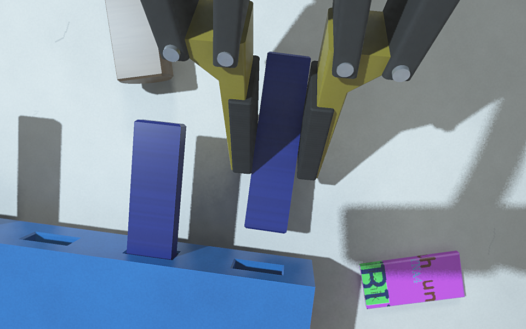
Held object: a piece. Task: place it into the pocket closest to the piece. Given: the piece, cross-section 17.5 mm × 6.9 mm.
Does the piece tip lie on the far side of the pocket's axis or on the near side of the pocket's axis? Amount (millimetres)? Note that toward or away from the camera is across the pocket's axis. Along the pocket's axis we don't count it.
far side, 14 mm
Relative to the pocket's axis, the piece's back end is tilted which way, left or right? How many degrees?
right, 1 degree
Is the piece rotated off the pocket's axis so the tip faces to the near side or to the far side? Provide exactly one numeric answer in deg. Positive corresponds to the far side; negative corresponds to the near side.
-4
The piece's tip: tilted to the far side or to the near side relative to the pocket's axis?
near side
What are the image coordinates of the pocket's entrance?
(257, 266)
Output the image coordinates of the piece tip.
(265, 229)
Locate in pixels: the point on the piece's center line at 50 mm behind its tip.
(281, 110)
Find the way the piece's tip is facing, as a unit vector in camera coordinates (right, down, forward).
[-0.13, 0.99, 0.06]
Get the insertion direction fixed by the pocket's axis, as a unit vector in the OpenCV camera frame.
[-0.11, 0.99, 0.13]
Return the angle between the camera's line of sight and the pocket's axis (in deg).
67 degrees
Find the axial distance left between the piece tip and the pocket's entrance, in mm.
10 mm
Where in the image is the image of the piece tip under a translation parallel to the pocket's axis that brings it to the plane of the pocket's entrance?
(262, 253)
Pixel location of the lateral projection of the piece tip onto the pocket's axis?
(260, 240)
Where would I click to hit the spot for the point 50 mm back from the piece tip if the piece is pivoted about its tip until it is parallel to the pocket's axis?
(278, 109)
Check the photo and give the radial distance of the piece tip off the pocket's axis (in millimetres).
15 mm
